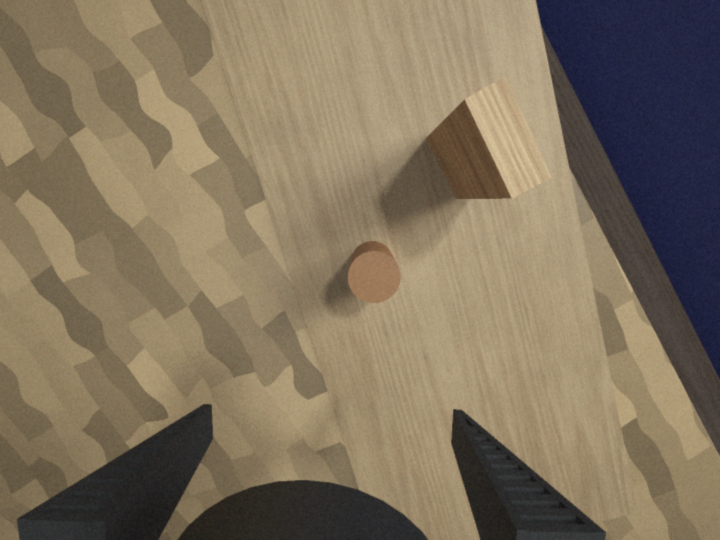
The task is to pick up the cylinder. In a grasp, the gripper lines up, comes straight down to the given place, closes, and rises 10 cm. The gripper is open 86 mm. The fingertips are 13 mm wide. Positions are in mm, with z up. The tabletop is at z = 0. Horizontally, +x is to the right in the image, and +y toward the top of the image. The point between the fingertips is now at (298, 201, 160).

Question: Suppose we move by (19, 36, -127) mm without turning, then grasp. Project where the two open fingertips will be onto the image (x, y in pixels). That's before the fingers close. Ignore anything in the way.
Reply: (308, 266) and (441, 269)

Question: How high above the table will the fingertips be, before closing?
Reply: 33 mm

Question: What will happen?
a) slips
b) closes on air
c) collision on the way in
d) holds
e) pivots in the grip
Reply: d

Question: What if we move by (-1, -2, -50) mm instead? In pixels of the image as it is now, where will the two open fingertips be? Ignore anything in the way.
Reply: (248, 370) and (427, 373)

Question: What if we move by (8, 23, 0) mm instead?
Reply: (231, 362) and (477, 367)

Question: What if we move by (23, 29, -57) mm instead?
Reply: (299, 303) and (478, 307)

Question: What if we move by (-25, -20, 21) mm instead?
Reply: (114, 514) and (384, 520)

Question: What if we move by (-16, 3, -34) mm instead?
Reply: (202, 374) and (398, 378)

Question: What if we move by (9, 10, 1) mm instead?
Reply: (235, 396) and (479, 401)

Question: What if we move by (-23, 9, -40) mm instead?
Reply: (193, 355) and (383, 359)

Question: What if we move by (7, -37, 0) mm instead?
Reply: (238, 513) and (468, 518)
